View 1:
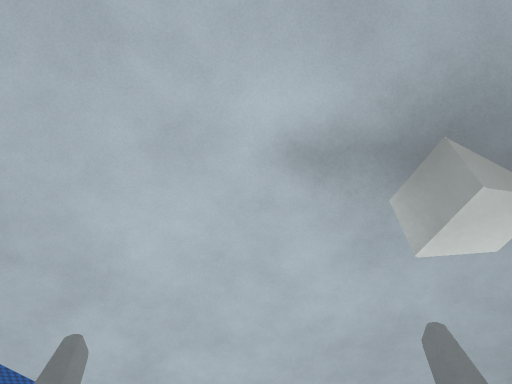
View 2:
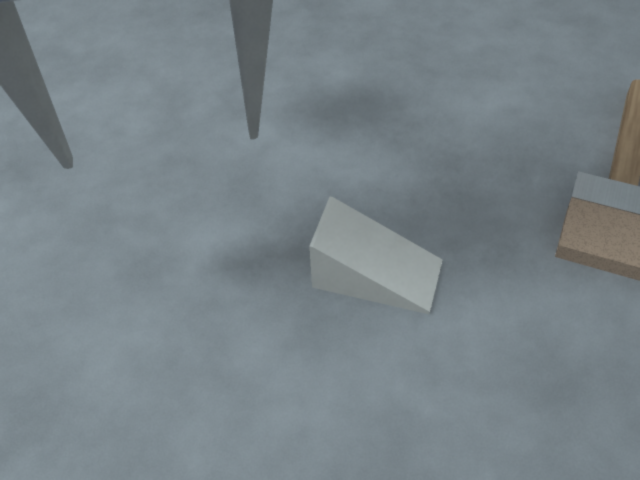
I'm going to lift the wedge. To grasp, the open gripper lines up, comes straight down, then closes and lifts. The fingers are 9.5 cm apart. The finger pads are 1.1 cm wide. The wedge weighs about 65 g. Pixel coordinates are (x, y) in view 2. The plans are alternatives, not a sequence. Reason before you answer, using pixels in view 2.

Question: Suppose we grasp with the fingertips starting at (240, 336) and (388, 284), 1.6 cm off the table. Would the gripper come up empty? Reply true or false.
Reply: Way in: a finger hits the wedge at (386, 276).
Answer: true

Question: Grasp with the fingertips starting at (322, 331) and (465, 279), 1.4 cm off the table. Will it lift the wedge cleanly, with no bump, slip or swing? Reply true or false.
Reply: Way in: clear.
Between the pads: nothing. They close 0.2 cm to the side of it.
Answer: false
